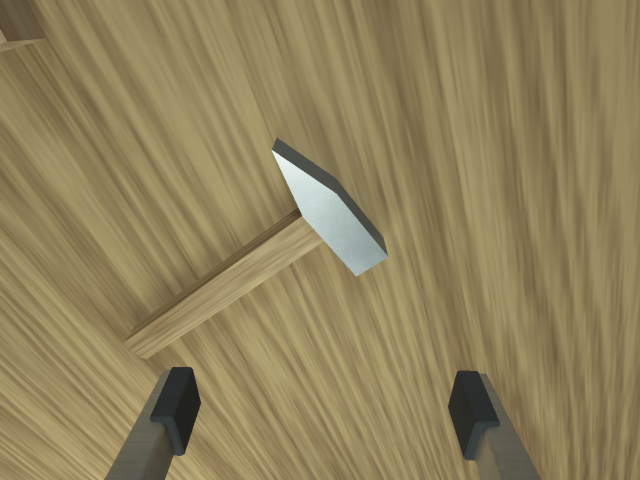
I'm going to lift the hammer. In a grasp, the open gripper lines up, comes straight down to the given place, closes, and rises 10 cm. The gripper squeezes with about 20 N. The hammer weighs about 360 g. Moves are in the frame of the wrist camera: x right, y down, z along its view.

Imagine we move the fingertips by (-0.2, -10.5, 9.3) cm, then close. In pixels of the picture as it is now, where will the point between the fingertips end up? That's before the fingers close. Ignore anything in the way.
(319, 124)

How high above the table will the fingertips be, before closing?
1.1 cm

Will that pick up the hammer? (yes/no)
no

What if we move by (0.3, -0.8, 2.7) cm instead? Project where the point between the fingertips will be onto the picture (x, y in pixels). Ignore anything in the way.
(330, 335)

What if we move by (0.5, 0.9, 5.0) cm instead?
(335, 363)
